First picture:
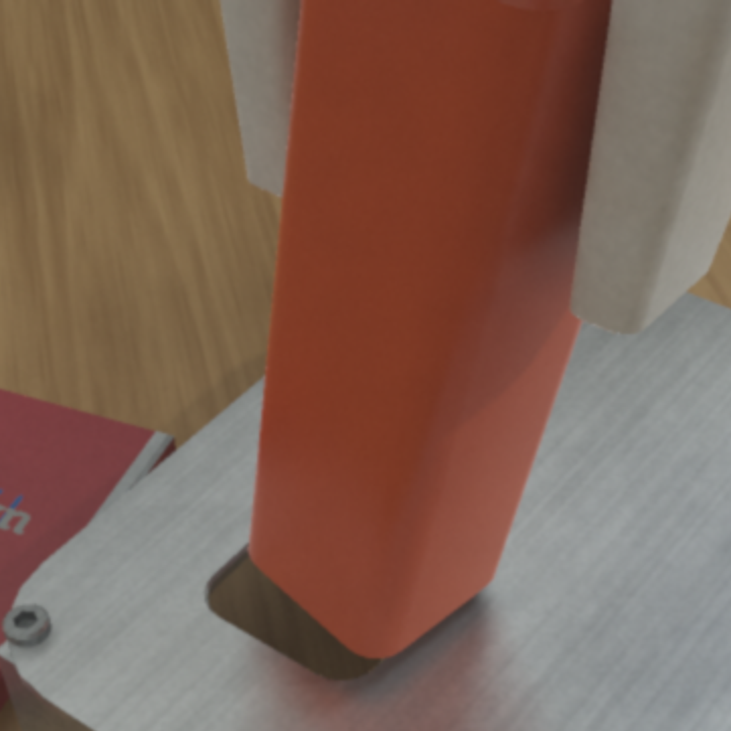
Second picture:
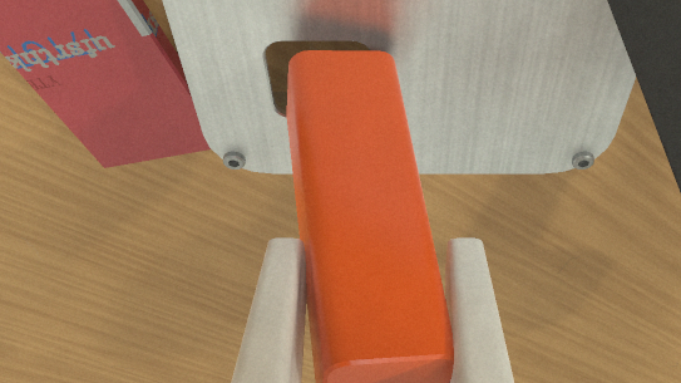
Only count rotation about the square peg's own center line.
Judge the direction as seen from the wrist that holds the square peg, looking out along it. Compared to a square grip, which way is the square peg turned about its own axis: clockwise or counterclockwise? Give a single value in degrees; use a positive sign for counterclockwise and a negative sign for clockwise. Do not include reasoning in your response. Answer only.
-8
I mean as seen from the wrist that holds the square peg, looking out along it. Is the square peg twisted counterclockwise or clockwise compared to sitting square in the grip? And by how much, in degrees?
8° clockwise
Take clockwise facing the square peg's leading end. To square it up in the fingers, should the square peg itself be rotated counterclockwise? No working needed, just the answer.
no
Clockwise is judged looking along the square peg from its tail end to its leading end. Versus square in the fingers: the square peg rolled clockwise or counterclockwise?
clockwise
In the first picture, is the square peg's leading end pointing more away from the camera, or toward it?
away
